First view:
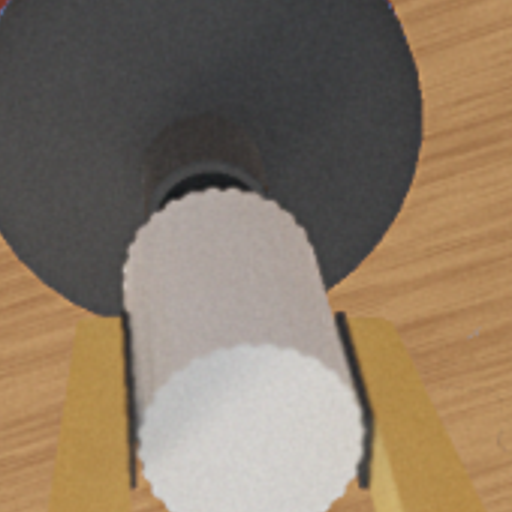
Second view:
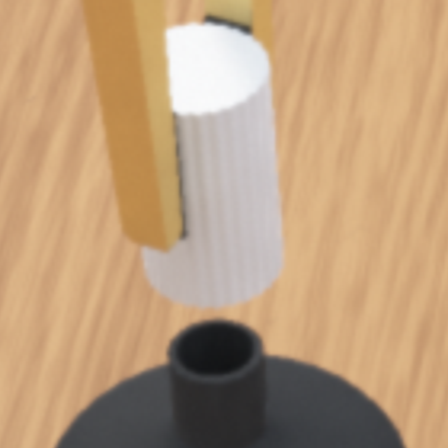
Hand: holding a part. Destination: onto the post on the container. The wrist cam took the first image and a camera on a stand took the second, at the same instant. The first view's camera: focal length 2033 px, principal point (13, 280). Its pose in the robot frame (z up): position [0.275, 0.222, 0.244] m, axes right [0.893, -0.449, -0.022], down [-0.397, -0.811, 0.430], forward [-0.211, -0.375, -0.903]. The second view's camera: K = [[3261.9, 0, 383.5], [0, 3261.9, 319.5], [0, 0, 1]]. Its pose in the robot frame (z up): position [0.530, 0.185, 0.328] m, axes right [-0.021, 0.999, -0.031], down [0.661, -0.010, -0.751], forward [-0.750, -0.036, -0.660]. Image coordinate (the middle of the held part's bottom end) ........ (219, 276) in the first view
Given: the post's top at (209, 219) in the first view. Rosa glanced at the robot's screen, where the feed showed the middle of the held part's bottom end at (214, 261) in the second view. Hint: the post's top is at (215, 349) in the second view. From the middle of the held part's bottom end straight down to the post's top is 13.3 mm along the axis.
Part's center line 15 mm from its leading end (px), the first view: (235, 362)
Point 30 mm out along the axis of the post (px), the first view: (236, 382)
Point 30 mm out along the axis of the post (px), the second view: (197, 141)
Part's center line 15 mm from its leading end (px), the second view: (204, 156)
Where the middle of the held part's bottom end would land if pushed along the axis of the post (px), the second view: (221, 351)
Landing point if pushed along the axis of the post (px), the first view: (208, 211)
